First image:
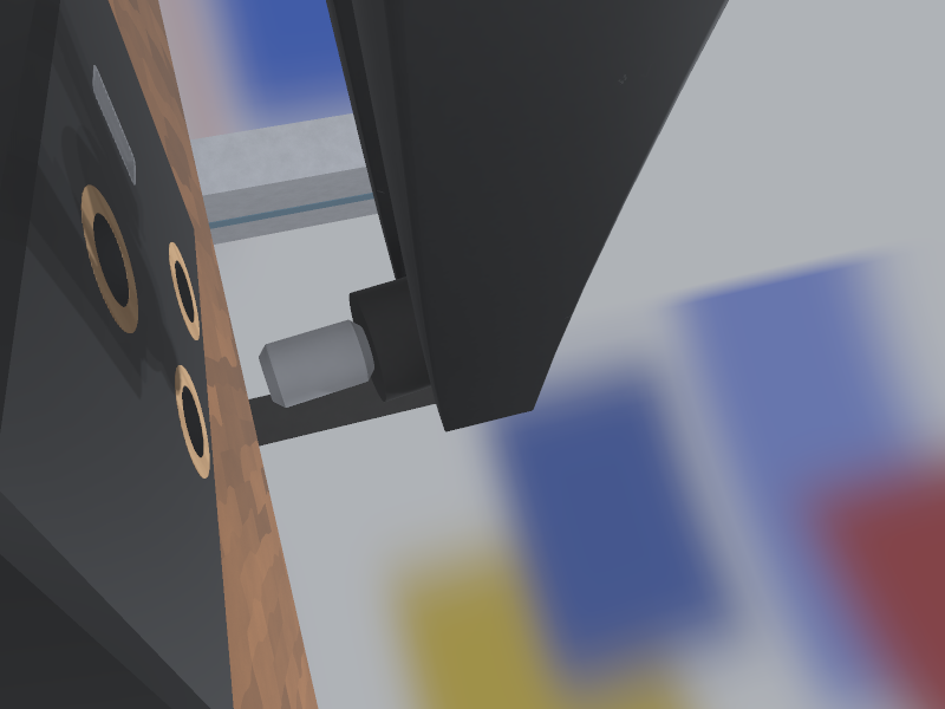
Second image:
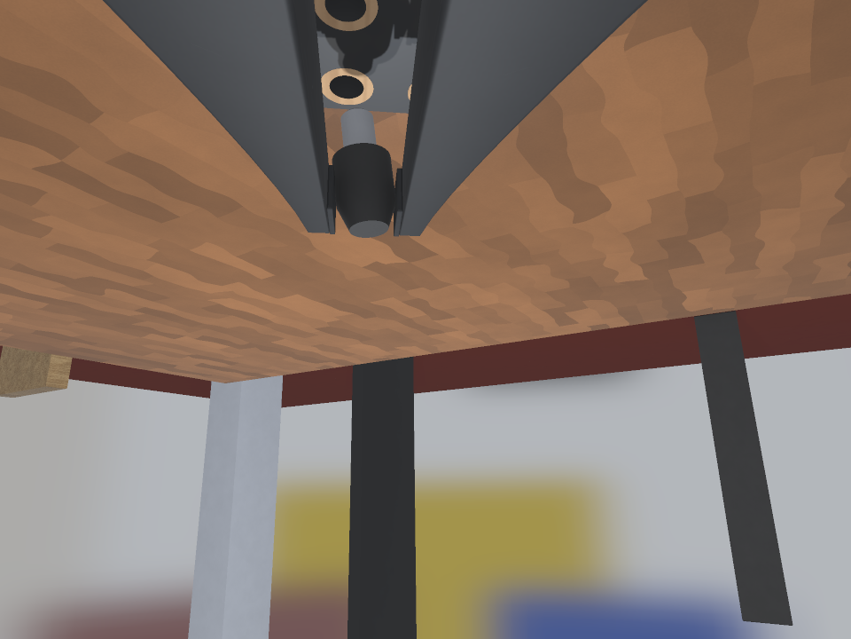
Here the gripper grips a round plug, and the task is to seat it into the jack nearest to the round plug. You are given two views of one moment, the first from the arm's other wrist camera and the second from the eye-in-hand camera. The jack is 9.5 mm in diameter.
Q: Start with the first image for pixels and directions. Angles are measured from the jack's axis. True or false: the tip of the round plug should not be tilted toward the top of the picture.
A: False
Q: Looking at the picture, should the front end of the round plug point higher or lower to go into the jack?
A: higher
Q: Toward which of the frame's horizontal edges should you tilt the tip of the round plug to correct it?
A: Toward the top edge
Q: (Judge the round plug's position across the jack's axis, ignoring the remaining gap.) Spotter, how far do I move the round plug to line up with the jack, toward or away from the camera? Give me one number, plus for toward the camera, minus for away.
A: +1 mm
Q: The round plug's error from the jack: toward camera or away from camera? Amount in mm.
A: Away from camera, 1 mm.
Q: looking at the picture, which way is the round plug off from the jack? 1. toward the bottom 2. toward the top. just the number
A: 2
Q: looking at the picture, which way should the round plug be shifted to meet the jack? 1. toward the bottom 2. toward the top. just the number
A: 1
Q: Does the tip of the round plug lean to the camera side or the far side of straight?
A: It leans to the camera side, by 4°.
